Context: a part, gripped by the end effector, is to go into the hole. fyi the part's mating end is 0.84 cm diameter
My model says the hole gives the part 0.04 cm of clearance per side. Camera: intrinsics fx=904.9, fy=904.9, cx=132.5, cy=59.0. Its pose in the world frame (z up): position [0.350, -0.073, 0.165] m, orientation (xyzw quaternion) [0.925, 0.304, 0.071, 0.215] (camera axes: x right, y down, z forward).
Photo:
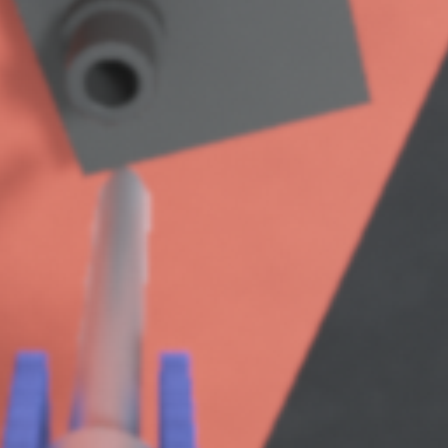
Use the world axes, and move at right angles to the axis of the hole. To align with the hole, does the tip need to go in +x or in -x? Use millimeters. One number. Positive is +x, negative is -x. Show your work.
Move right ≈ -2.6 mm, along [0.82, 0.57, 0.00]
Move away from the camera ≈ -15.3 mm, along [0.57, -0.82, 0.00]
x: -2.6 × 0.82 + -15.3 × 0.57 = -10.9 mm
=> -10.9

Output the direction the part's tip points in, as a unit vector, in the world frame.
[0.04, 0.01, -1.00]

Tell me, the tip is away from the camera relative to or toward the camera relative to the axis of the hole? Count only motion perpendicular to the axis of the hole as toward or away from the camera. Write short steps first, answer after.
Tip at [124, 181], hole at [111, 85]
Gap along the axis ≈ 5.1 mm
Pushed straight in, it lands at [124, 165]
Its miss has a component of 79.2 px away from the camera
Scale that way ≈ 5.16 px/mm
Offset = 79.2 / 5.16 = 15.3 mm
=> Away

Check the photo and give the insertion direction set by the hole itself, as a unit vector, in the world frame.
[0.00, 0.00, -1.00]
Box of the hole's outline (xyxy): [83, 60, 138, 109]
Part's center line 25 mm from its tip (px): [116, 279]
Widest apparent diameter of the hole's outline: 56 px
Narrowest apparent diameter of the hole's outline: 49 px
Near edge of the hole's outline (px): [111, 60]
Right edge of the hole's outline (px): [138, 86]
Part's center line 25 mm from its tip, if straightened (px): [122, 281]
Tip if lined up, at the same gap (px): [110, 100]
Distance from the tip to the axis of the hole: 15.6 mm
